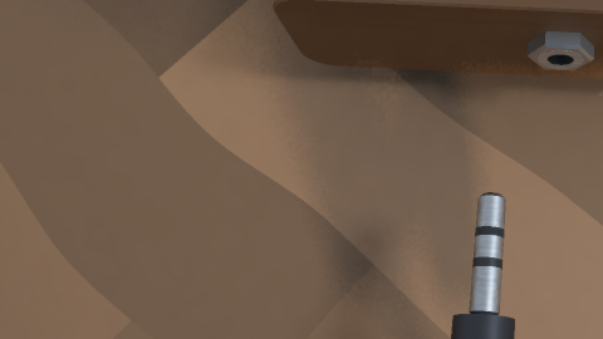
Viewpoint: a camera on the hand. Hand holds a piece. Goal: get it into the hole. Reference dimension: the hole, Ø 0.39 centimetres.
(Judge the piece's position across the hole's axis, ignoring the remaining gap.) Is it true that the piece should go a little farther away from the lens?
Yes
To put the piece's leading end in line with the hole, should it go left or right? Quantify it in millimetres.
8.5 mm right
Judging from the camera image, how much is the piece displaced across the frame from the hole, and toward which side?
8.5 mm toward the left
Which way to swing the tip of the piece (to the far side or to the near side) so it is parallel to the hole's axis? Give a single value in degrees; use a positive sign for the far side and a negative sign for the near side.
-3
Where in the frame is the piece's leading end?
(492, 195)
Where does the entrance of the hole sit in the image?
(560, 59)
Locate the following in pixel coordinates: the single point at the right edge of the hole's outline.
(573, 60)
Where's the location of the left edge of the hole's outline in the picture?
(547, 59)
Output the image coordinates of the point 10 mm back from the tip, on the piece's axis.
(486, 280)
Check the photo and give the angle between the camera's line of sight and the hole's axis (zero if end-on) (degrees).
66
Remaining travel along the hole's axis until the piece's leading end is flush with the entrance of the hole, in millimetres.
21.1 mm
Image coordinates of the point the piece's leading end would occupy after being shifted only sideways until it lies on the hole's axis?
(558, 206)
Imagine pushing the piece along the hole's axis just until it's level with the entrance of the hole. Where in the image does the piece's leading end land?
(501, 42)
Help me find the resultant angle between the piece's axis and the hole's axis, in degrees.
3
